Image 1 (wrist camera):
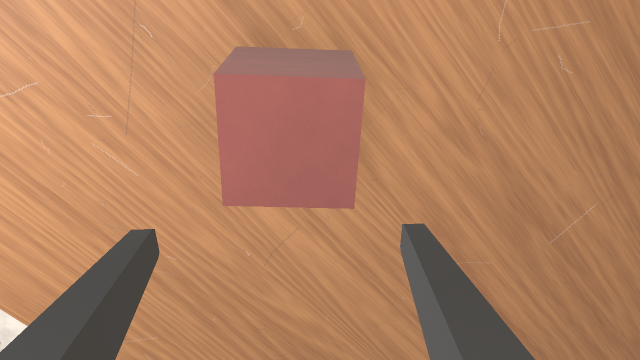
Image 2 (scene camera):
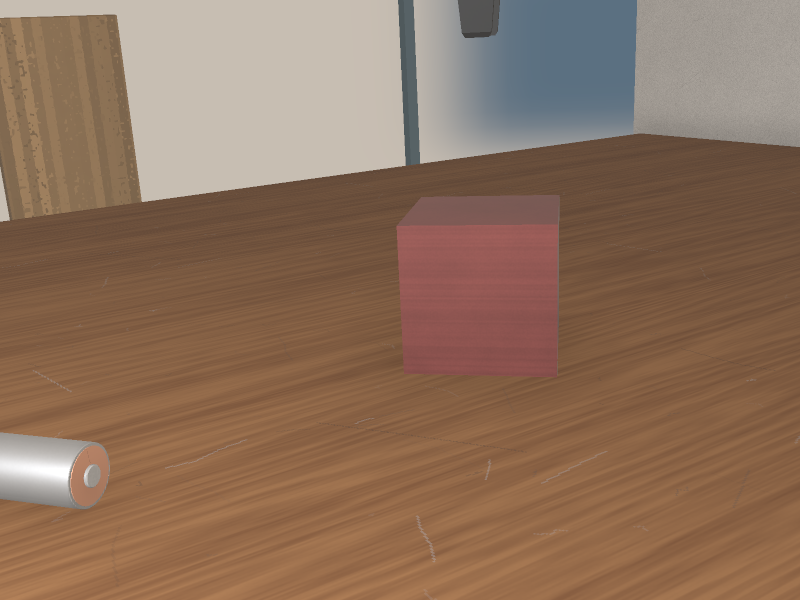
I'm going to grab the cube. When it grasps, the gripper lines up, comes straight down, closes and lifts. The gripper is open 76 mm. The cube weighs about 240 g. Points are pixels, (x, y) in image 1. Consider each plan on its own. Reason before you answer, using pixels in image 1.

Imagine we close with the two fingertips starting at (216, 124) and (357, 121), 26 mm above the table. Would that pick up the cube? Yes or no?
Way in: clear.
The fingers overlap it by 38 mm from their tips.
Width at the pads: 64 mm
Once gripped, the pads press on it head-on.
Weight: about 240 g
Center of mass: (291, 123), 3 mm horizontally from the middle of where it's gripped
The pads can hold that.
Answer: Yes

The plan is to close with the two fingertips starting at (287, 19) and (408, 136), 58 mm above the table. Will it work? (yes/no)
Way in: clear.
The fingers overlap it by 6 mm from their tips.
They meet a corner or a slope.
That's too steep for friction to hold.
Answer: no

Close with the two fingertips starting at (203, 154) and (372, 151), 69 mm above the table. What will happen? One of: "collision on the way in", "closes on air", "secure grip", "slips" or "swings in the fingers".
Way in: clear.
Between the pads: nothing. They close 5 mm short of it.
Answer: closes on air

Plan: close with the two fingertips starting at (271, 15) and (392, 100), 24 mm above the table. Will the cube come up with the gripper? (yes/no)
Way in: clear.
The fingers overlap it by 41 mm from their tips.
They meet a corner or a slope.
That's too steep for friction to hold.
Answer: no

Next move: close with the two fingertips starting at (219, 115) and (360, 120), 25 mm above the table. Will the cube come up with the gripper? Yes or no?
Way in: clear.
The fingers overlap it by 39 mm from their tips.
Width at the pads: 64 mm
Once gripped, the pads press on it head-on.
Weight: about 240 g
Center of mass: (291, 123), 1 mm horizontally from the middle of where it's gripped
The pads can hold that.
Answer: Yes

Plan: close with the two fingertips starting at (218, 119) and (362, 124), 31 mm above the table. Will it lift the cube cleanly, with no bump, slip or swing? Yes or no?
Way in: clear.
The fingers overlap it by 34 mm from their tips.
Width at the pads: 64 mm
Once gripped, the pads press on it head-on.
Weight: about 240 g
Center of mass: (291, 123), 1 mm horizontally from the middle of where it's gripped
The pads can hold that.
Answer: Yes
